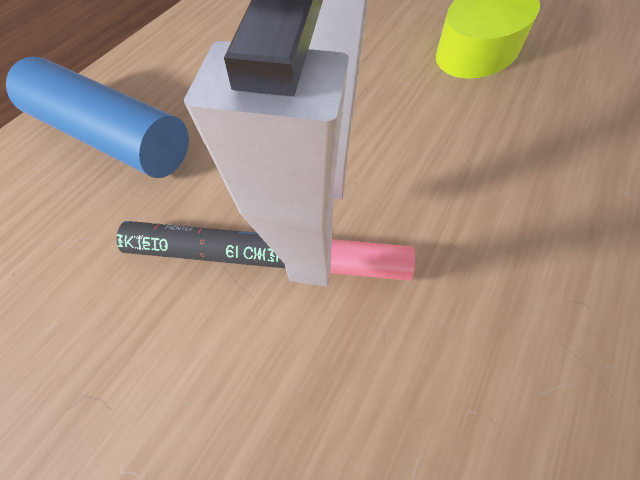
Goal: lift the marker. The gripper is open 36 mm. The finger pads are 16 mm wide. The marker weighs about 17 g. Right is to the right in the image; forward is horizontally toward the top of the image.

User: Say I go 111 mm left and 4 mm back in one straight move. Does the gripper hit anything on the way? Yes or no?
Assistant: No
